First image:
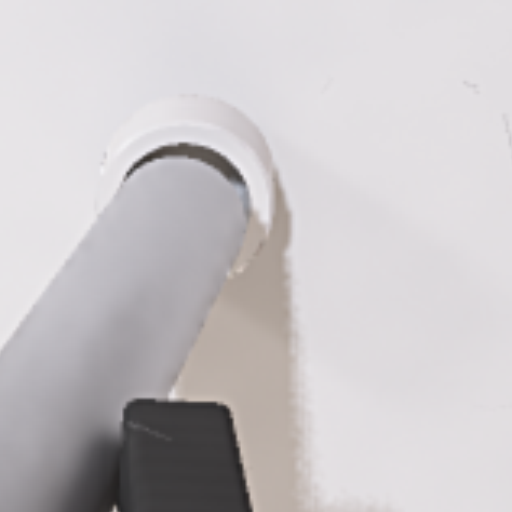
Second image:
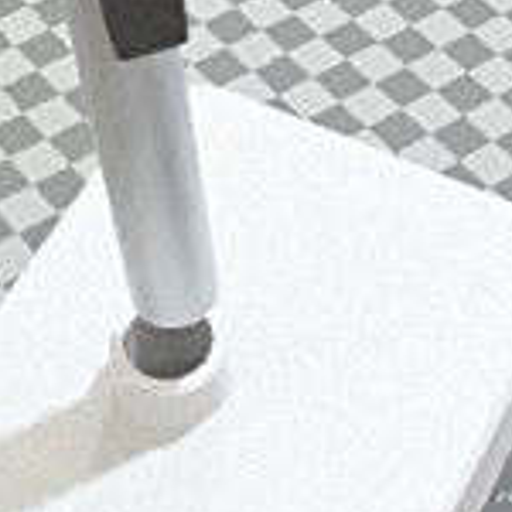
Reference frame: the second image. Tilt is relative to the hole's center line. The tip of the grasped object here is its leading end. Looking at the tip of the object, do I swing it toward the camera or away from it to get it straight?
Away
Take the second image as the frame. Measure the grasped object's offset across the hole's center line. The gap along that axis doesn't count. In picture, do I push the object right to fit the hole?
No
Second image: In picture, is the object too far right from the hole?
Yes
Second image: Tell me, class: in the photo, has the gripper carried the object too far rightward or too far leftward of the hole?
It has carried it too far rightward.
